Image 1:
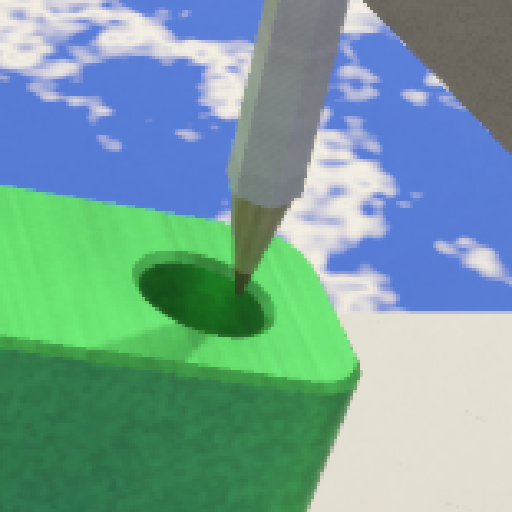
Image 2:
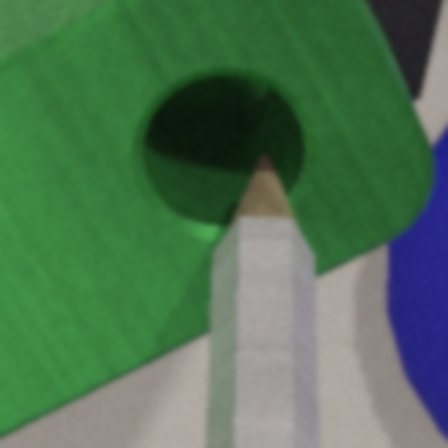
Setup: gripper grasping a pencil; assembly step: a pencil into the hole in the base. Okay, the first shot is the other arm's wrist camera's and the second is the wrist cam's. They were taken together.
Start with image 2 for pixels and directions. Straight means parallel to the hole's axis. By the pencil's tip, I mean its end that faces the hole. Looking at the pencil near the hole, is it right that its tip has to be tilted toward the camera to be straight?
No

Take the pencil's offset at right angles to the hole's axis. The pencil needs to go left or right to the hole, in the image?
Left

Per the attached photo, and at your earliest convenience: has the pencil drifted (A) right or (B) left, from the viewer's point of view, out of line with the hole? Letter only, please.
A
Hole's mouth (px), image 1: (204, 293)
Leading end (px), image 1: (238, 293)
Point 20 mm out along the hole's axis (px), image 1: (260, 137)
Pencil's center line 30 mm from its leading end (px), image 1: (290, 70)
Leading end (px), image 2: (264, 160)
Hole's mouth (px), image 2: (224, 155)
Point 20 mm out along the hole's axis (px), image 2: (240, 239)
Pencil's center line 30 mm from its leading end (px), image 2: (263, 359)
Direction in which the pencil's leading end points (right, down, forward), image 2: [0.07, -0.51, 0.86]
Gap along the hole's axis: 1.6 mm
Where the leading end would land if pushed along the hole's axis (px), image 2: (263, 154)
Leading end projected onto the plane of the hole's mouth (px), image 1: (233, 305)

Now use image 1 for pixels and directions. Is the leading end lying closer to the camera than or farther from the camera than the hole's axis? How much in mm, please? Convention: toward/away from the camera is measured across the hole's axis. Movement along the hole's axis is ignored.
Closer, 0.3 mm
